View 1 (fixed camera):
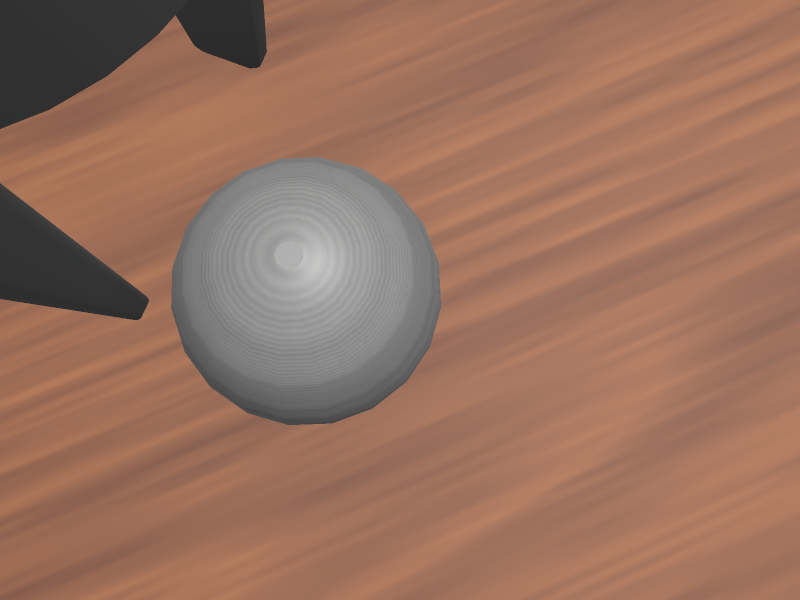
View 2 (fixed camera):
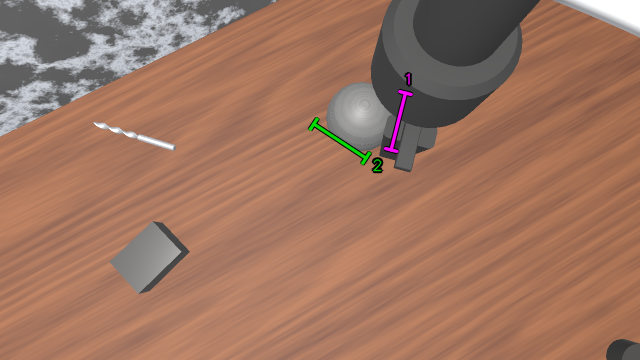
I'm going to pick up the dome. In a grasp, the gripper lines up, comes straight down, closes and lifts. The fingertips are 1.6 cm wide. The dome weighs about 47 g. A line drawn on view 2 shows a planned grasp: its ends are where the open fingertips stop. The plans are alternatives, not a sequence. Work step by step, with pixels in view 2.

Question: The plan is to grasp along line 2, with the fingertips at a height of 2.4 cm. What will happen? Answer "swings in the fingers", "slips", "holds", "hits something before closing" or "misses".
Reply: Open fingertips: (313, 124) and (366, 158)
Way in: clear.
Between the pads: nothing. They close 0.6 cm to the side of it.
Answer: misses

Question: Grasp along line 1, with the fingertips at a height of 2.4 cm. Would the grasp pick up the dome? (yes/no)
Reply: Open fingertips: (391, 149) and (405, 93)
Way in: clear.
Between the pads: nothing. They close 0.1 cm short of it.
Answer: no
